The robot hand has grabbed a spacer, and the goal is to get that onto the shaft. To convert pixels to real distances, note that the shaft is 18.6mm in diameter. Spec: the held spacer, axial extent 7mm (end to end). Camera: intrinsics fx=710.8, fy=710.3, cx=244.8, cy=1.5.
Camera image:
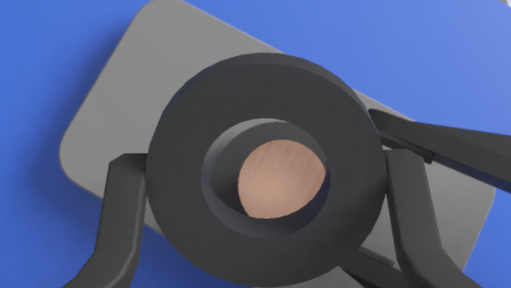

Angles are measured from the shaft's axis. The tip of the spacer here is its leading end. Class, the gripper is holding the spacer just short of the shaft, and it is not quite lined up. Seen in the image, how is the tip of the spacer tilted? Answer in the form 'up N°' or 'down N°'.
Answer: up 28.1°

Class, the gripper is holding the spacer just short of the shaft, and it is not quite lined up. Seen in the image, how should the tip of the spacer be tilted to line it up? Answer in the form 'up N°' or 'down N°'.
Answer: down 28.1°

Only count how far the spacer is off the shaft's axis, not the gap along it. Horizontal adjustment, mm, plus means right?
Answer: 3.6 mm

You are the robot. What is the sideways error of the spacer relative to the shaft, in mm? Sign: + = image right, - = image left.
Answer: -3.6 mm

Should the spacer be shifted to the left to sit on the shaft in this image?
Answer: No

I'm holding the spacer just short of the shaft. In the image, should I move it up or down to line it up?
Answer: down
